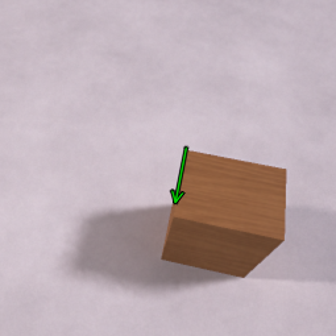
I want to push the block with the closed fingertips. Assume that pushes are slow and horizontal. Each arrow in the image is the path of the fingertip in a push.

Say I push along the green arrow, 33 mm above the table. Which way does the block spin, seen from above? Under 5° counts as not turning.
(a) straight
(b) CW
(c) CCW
c
